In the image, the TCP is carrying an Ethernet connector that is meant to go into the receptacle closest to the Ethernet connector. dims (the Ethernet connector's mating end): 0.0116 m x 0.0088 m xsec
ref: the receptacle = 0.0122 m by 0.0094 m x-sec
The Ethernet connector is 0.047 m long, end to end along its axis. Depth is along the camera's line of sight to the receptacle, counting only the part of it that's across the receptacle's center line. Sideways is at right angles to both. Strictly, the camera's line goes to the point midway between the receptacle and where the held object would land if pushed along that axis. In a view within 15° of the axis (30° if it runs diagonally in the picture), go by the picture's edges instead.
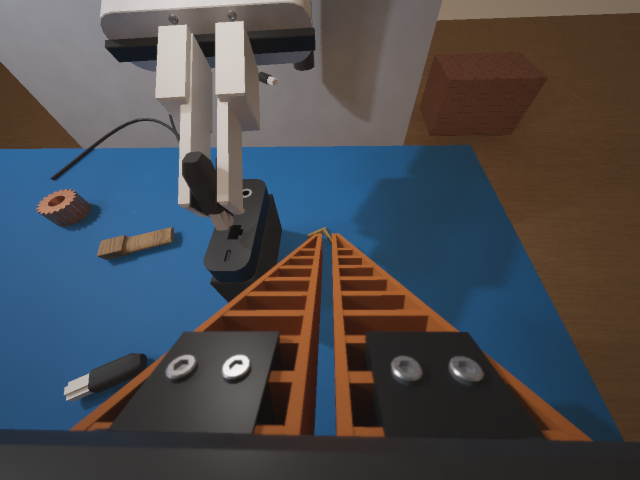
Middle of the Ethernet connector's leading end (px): (224, 223)
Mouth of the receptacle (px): (234, 232)
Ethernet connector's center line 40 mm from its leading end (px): (197, 168)
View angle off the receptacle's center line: 42 degrees
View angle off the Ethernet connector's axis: 49 degrees
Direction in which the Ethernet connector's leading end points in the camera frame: [0.04, 0.64, 0.76]
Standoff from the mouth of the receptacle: 11 mm
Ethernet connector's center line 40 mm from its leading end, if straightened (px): (195, 173)
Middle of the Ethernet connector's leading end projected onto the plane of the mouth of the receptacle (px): (230, 233)
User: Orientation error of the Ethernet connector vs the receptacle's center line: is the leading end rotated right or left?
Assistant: Left
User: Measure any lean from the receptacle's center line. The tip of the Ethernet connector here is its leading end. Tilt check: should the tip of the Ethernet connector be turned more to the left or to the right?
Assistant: right
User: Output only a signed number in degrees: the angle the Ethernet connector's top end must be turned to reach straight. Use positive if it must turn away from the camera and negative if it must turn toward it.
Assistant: -4
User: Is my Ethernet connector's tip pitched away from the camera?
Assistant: No.
